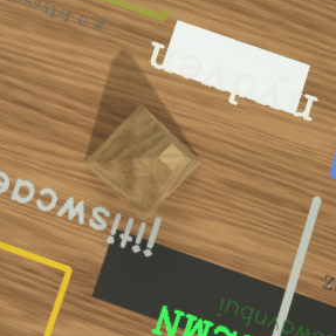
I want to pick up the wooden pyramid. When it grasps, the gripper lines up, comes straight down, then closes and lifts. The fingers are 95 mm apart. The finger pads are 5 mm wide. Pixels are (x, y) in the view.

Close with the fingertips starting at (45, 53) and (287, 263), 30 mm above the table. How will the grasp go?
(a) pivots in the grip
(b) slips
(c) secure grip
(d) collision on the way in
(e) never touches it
c
